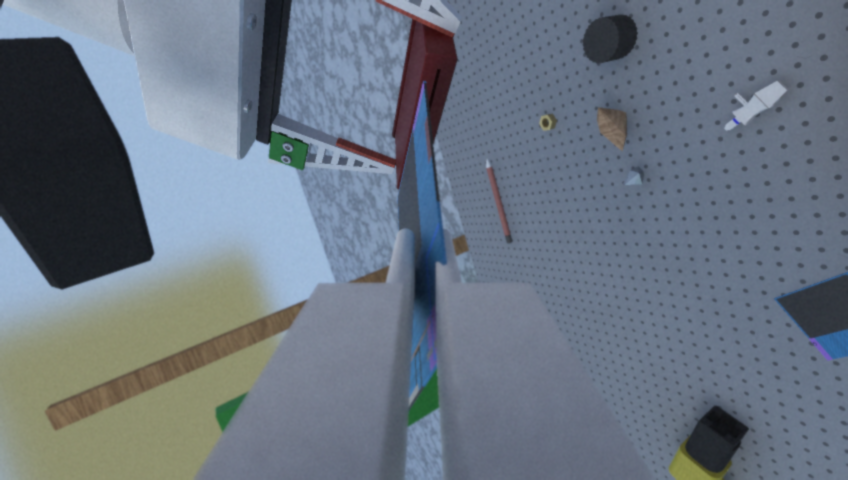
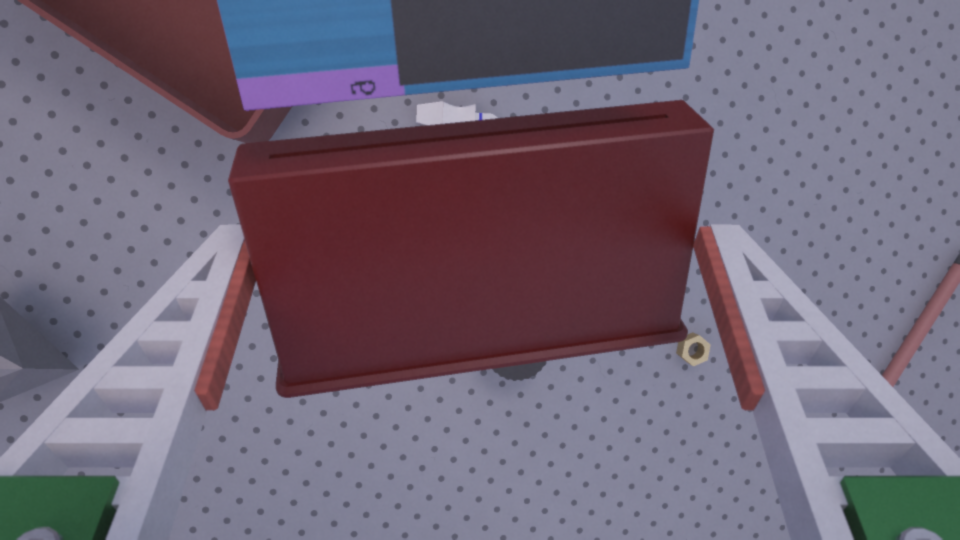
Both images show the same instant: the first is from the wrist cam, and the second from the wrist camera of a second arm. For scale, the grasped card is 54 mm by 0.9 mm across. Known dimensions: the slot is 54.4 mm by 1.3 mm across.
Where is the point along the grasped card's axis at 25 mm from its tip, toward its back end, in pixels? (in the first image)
[413, 197]
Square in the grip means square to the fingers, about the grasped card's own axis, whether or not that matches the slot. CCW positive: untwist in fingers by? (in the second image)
+12°
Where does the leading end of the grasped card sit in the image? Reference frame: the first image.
[409, 146]
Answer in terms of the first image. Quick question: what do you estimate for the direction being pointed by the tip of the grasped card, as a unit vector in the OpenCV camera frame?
[-0.06, -0.80, 0.59]
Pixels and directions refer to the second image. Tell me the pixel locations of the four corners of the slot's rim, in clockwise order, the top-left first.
[278, 153], [658, 114], [662, 118], [277, 158]
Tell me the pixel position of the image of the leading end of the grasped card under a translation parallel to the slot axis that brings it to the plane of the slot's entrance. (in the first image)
[408, 131]
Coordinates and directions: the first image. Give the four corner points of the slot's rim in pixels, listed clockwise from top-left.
[436, 71], [440, 72], [412, 182], [409, 181]
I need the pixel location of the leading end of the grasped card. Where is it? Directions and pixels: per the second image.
[474, 88]
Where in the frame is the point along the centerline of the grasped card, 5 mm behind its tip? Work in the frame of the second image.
[473, 46]
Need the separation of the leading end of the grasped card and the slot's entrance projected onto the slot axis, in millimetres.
8.8
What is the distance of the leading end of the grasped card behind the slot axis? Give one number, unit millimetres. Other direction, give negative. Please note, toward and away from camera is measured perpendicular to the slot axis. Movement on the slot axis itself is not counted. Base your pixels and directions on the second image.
-5.6
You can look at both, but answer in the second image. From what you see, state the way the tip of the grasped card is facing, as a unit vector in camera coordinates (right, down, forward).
[0.03, 0.82, 0.58]
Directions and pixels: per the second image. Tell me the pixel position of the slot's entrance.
[475, 135]
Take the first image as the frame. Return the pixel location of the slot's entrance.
[422, 134]
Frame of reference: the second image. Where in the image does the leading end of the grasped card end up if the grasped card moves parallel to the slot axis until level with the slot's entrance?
[477, 154]
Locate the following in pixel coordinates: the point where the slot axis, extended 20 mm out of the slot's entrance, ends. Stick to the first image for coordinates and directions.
[426, 170]
